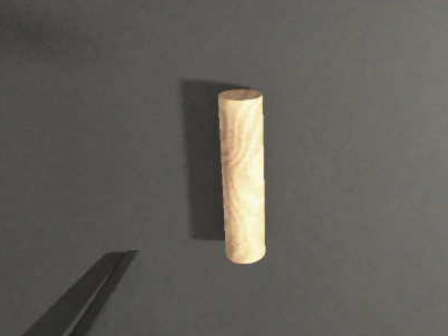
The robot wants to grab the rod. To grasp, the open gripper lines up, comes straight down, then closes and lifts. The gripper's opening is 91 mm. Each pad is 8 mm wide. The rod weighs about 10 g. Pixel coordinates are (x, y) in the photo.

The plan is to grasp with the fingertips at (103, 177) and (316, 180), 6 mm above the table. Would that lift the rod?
Yes.
